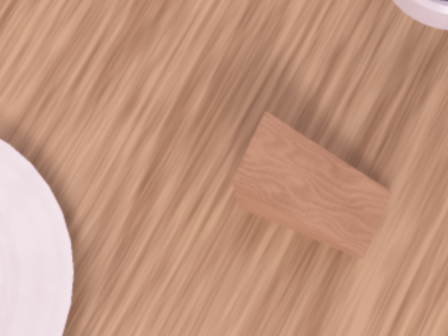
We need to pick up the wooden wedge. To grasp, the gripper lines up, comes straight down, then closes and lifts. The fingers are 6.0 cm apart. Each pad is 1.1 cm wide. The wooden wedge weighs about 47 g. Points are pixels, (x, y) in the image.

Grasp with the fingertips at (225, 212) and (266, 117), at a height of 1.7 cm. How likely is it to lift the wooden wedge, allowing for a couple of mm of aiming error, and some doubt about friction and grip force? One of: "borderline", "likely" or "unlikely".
likely
